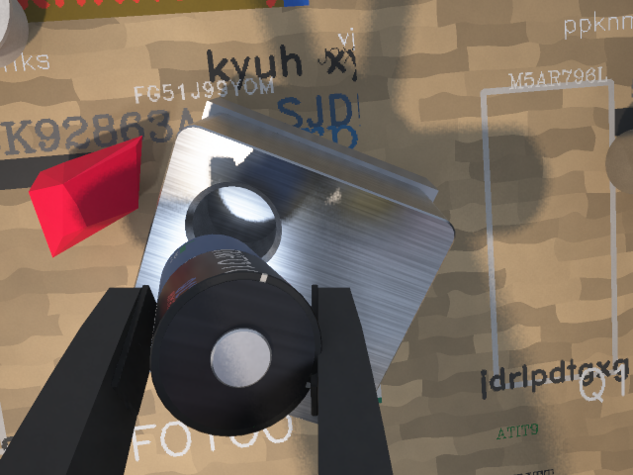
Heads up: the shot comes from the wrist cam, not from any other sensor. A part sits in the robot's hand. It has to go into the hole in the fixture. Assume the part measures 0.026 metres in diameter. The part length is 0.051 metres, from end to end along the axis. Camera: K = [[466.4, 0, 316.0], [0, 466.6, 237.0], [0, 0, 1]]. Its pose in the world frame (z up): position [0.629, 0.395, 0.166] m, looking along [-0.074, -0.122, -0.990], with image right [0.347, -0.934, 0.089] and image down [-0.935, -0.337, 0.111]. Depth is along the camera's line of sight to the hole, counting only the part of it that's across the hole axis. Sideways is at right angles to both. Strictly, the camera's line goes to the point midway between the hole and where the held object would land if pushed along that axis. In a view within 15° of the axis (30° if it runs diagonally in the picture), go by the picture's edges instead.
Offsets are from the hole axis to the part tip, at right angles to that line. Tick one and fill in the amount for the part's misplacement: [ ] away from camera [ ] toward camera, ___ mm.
Away from camera, 1.4 mm
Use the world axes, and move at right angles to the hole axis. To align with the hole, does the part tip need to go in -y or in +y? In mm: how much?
+y, 1.9 mm
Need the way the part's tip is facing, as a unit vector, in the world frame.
[-0.06, 0.19, -0.98]
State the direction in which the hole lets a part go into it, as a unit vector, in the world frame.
[0.25, 0.00, -0.97]
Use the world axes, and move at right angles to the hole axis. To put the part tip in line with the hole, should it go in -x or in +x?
+x
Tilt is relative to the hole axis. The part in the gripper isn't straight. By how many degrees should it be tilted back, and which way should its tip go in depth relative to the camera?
19.3°, tip toward the camera
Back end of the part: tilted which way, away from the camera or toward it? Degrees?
Toward the camera, 19.3°
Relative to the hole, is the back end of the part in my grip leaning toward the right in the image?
Yes
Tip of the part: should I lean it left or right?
Right.
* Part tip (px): (213, 285)
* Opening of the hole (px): (233, 229)
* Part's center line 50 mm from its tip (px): (240, 356)
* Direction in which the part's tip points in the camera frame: [-0.29, -0.12, 0.95]
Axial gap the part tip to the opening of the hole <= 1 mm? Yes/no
No
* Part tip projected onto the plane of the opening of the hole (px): (237, 235)
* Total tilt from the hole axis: 21.2 degrees
